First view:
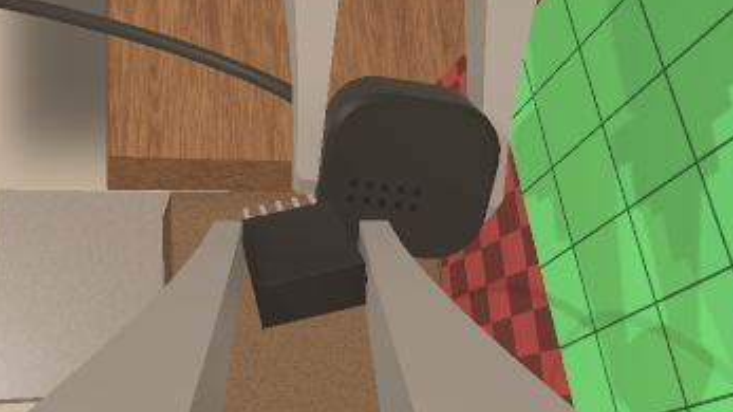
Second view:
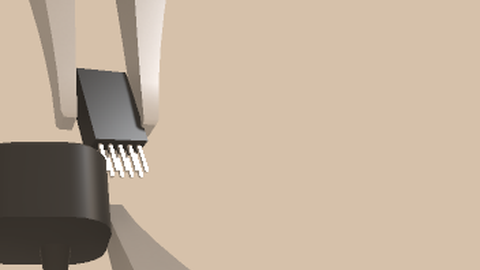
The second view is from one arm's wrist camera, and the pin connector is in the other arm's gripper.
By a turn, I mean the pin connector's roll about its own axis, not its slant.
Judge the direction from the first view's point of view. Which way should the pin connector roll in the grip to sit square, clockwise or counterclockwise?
Clockwise
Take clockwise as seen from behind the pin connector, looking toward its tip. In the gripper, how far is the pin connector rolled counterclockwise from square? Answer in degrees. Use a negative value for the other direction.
10
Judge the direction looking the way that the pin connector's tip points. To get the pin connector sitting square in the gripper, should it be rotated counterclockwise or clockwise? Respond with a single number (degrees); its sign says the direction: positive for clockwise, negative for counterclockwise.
10
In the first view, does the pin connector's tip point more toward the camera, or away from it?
Away
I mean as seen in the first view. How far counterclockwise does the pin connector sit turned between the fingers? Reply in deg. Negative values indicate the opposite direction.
10
